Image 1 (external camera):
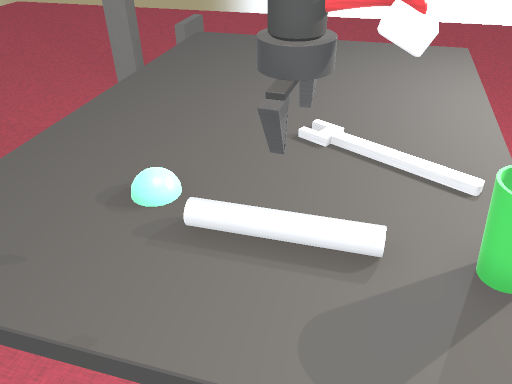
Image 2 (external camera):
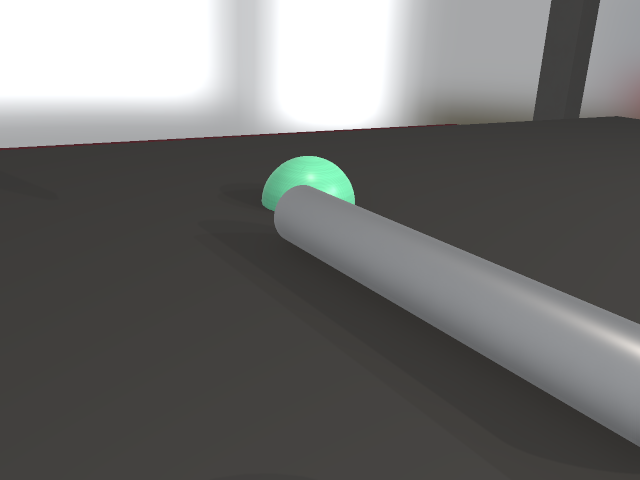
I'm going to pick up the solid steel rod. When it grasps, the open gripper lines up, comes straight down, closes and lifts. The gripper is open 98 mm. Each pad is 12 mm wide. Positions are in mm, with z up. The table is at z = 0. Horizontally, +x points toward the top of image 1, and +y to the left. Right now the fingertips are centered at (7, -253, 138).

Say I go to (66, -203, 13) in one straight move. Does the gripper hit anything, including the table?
Yes.
